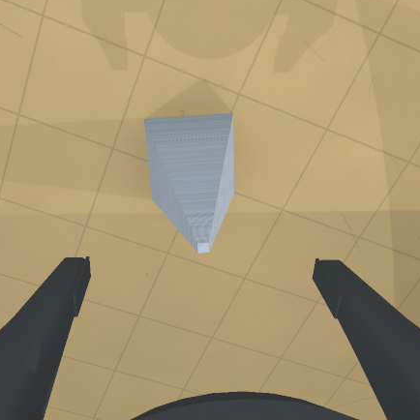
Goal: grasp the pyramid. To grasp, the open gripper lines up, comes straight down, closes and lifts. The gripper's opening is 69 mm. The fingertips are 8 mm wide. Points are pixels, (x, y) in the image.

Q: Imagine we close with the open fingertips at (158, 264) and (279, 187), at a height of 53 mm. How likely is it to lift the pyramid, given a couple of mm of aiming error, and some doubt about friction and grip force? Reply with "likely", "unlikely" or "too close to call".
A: unlikely
